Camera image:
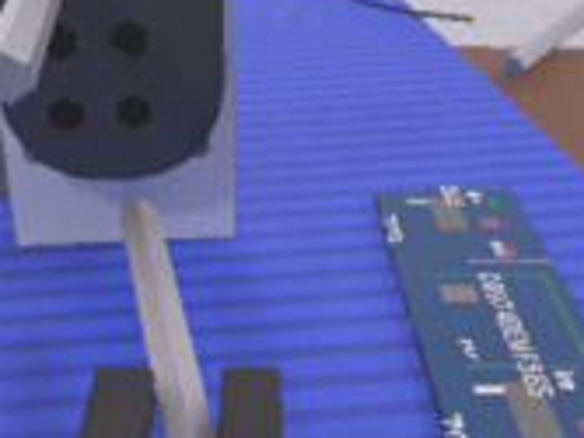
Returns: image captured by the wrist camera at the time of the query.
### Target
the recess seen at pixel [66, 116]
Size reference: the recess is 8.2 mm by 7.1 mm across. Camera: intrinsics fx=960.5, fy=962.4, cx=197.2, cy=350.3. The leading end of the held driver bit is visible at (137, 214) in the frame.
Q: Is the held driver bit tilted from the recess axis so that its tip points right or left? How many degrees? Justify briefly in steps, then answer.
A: Tip at (137, 214)
50 mm back along its center line: (174, 374)
If it were straight, that would be at (132, 365)
The difference has a component of 42.7 px right
At about 6.73 px/mm, that's 42.7 / 6.73 = 6.3 mm
Its back end leans asin(6.3 / 50) = 7° that way, so its tip points left
=> 7 degrees left

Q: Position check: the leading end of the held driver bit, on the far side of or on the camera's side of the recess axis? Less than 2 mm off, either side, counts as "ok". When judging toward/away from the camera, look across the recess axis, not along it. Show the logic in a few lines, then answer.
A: Tip at (137, 214), recess at (66, 116)
Gap along the axis ≈ 21.9 mm
Pushed straight in, it lands at (139, 167)
Its miss has a component of 41.4 px away from the camera
Scale that way ≈ 4.6 px/mm
Offset = 41.4 / 4.6 = 9.0 mm
=> Far side

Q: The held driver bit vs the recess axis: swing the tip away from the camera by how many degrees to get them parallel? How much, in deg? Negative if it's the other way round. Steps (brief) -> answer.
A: Tip at (137, 214)
50 mm back along its center line: (174, 374)
If it were straight, that would be at (132, 365)
The difference has a component of 6.0 px away from the camera
At about 5.54 px/mm, that's 6.0 / 5.54 = 1.1 mm
Its back end leans asin(1.1 / 50) = 1° that way, so its tip points towards the camera
=> 1

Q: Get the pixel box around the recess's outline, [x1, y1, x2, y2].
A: [48, 97, 85, 134]

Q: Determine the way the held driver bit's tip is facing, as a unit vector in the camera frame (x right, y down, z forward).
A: [-0.16, -0.59, 0.79]

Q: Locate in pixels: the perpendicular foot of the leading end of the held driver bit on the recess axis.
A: (57, 159)
